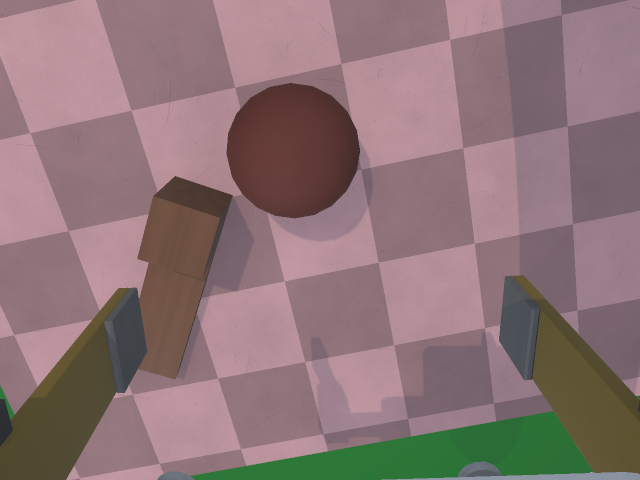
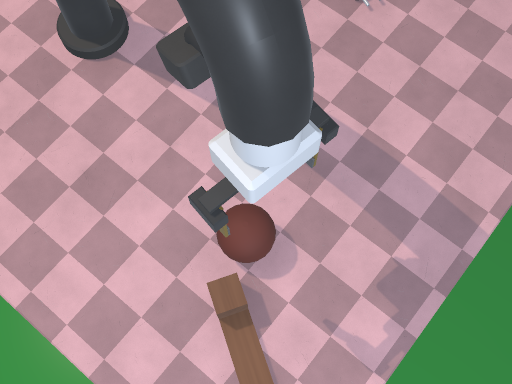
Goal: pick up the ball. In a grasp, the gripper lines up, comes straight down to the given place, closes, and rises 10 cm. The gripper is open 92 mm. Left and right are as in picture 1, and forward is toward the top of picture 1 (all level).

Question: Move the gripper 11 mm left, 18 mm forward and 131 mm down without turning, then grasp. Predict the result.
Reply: It's held firmly, and lifts cleanly.

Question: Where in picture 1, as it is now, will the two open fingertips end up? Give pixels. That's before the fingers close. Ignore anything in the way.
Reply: [198, 154] and [391, 148]

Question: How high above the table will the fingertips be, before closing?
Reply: 40 mm

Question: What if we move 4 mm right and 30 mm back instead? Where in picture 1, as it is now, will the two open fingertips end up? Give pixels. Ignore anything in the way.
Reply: [169, 415] and [503, 404]

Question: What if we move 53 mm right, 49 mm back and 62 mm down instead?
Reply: [337, 354] and [569, 347]

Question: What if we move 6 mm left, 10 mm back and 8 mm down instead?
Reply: [134, 336] and [466, 326]

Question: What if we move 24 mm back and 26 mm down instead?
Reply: [175, 348] and [465, 339]

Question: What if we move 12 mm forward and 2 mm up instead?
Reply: [135, 279] and [509, 267]

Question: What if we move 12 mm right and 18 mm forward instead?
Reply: [182, 252] and [557, 240]

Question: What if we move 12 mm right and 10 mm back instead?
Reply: [194, 352] and [543, 341]
